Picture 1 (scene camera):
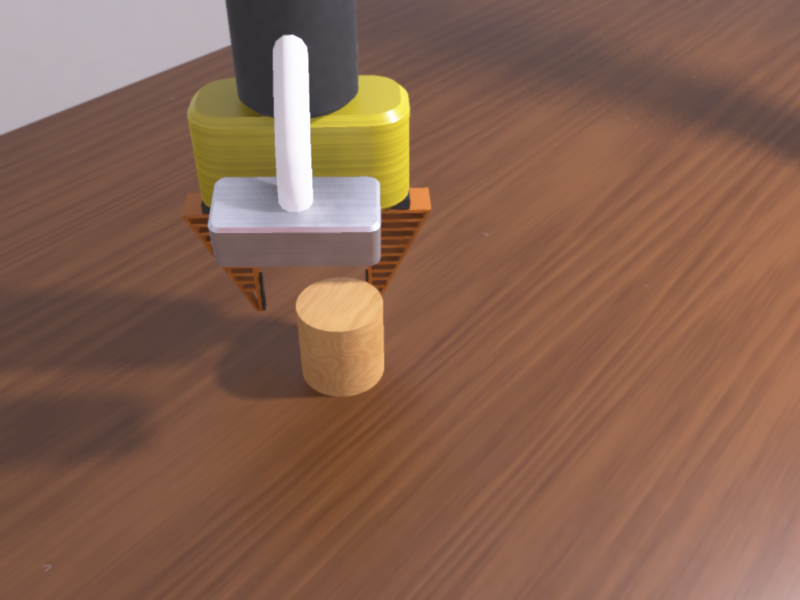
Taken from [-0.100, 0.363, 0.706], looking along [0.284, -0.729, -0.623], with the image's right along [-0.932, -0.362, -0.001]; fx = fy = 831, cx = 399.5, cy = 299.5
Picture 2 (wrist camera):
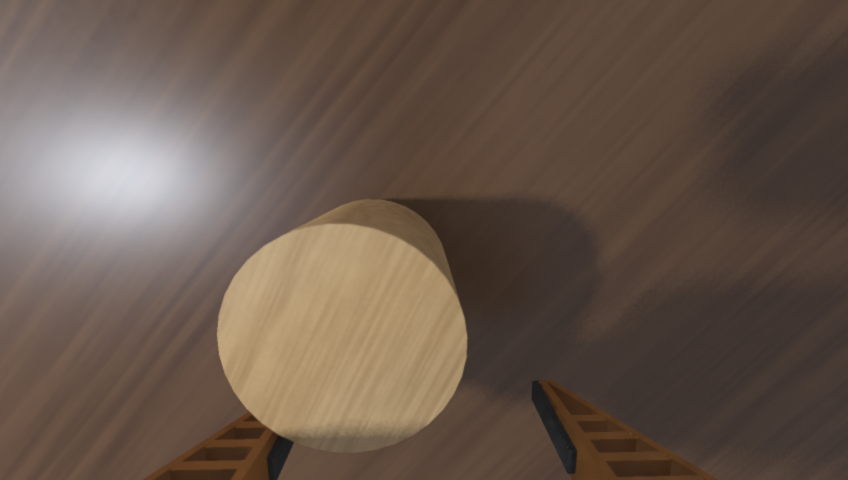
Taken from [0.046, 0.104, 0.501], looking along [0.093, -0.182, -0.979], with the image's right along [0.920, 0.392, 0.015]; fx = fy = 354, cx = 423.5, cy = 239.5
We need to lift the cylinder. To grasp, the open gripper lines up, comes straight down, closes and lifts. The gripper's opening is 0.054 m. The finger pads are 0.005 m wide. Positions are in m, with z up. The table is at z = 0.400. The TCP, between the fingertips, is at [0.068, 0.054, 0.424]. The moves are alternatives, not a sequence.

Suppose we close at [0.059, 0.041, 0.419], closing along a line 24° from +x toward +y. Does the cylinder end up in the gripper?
No

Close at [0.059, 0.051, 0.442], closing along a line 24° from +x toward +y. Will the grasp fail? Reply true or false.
true

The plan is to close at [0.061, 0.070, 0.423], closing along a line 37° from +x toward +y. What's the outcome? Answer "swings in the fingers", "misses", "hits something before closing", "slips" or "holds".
hits something before closing

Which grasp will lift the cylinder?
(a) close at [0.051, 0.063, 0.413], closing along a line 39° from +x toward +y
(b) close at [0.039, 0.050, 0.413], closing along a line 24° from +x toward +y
(a)

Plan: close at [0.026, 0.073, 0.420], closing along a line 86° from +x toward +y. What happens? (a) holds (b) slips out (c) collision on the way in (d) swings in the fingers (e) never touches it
b

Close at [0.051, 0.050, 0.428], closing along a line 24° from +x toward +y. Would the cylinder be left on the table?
Yes.
